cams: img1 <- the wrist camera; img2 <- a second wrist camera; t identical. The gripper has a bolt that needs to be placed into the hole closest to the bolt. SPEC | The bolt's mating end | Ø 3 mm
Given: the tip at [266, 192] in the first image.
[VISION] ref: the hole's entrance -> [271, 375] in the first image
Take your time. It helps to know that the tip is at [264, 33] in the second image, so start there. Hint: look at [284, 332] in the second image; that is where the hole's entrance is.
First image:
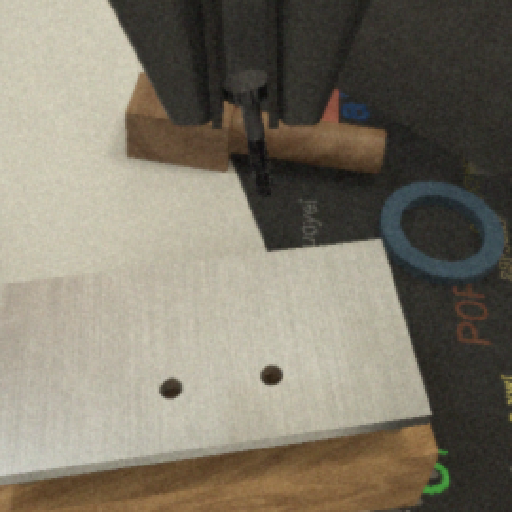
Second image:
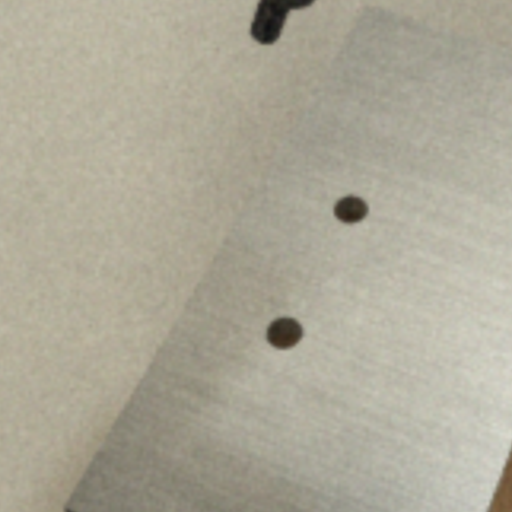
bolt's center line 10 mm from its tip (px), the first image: [255, 137]
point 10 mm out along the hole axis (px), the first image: [270, 348]
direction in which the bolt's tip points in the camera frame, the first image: [0.14, 0.86, 0.49]
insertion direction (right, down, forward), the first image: [0.00, 0.72, 0.70]
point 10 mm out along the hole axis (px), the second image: [280, 286]
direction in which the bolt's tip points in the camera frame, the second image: [-0.29, 0.68, 0.68]
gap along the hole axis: 54 mm
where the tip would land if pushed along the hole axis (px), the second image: [289, 334]
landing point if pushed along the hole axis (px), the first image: [270, 371]
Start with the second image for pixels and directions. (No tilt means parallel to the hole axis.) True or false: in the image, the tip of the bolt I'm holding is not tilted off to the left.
False
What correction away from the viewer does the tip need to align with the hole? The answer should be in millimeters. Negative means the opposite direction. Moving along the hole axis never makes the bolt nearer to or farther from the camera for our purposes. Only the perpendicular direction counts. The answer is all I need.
0
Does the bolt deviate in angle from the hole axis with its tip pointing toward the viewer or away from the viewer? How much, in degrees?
away, 3°
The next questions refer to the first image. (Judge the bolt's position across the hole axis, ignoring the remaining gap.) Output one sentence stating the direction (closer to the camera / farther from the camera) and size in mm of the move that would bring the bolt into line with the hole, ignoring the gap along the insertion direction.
Move it 1 mm closer to the camera.
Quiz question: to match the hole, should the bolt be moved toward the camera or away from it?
Toward it
